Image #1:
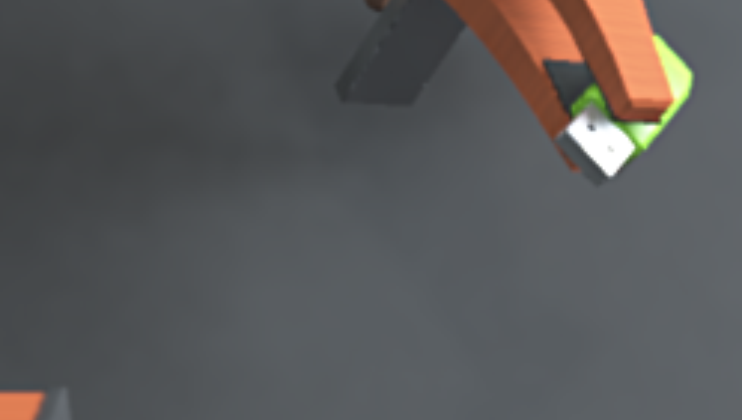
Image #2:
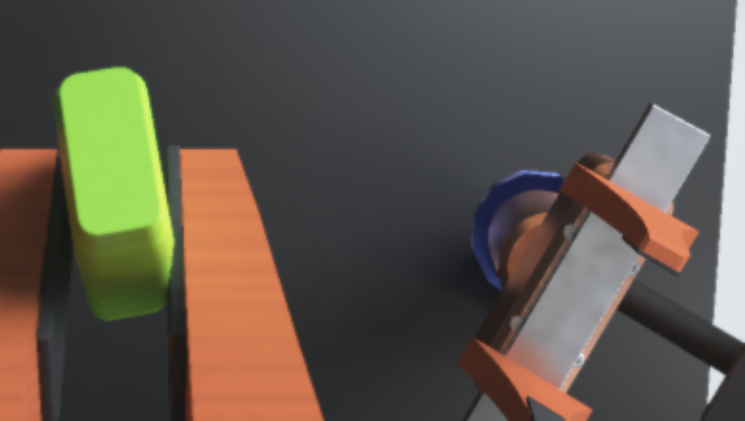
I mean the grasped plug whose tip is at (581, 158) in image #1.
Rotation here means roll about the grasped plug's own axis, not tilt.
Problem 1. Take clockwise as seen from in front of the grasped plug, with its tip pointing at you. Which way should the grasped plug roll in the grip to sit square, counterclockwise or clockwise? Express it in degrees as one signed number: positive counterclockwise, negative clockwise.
+10
